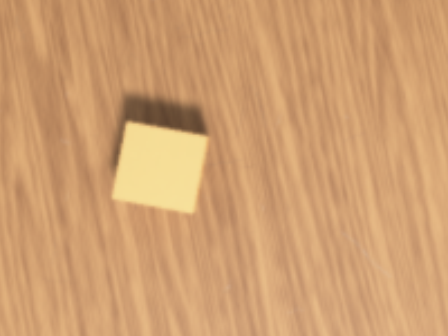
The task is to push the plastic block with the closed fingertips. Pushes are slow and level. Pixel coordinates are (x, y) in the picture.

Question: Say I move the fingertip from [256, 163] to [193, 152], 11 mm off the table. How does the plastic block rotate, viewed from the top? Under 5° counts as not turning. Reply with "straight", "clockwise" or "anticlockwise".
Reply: anticlockwise
